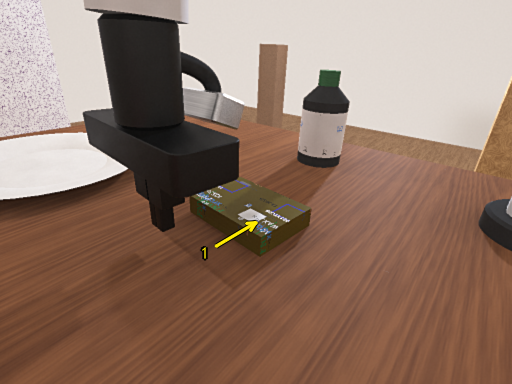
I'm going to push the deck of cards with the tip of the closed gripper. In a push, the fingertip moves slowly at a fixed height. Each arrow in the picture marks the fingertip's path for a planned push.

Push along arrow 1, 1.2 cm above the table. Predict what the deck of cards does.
It slides, and turns counterclockwise by about 15° (seen from above).

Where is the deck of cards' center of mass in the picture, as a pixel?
(248, 210)
